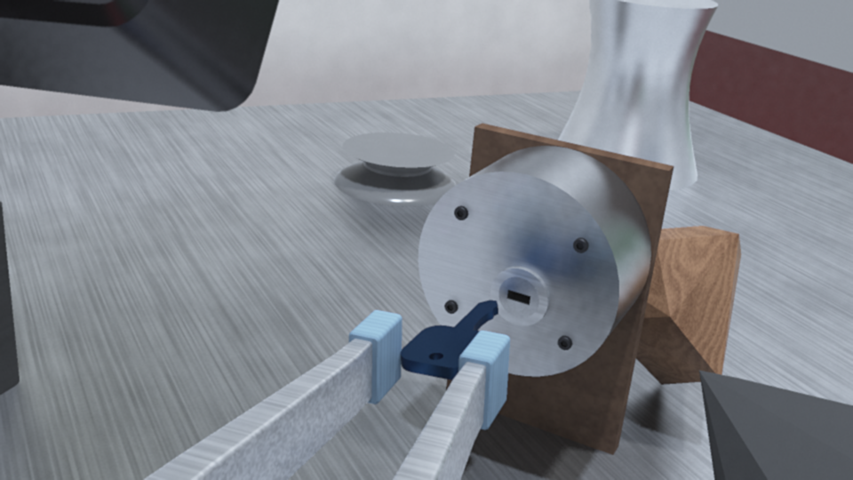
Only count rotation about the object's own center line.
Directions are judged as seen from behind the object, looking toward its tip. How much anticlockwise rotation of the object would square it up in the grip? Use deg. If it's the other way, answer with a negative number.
-5
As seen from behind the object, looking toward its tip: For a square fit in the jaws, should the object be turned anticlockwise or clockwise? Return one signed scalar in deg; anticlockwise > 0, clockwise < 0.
-5
